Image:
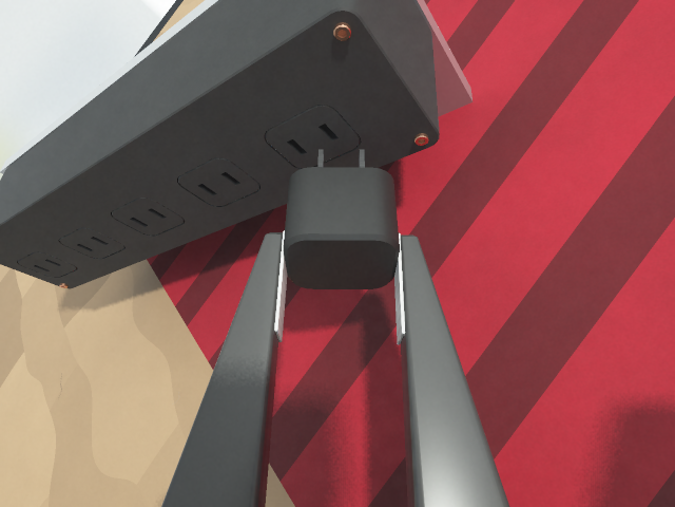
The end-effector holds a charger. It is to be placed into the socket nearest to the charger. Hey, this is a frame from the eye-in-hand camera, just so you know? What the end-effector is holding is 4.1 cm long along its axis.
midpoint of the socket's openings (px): [312, 140]
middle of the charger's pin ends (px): [341, 156]
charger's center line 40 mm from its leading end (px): [341, 262]
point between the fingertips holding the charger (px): [341, 240]
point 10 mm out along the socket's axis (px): [309, 164]
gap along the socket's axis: 4.3 mm
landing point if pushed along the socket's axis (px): [341, 145]
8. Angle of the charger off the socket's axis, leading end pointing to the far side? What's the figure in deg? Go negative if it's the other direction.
5
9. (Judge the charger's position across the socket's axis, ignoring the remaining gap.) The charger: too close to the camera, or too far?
Too far
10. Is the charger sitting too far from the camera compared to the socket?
Yes
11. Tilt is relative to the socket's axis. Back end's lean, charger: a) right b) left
a
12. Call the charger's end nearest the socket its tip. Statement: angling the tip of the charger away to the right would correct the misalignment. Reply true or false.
true
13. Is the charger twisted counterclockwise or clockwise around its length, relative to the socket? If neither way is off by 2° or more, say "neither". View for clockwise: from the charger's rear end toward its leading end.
clockwise
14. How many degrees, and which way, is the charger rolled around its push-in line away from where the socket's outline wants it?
35° clockwise.
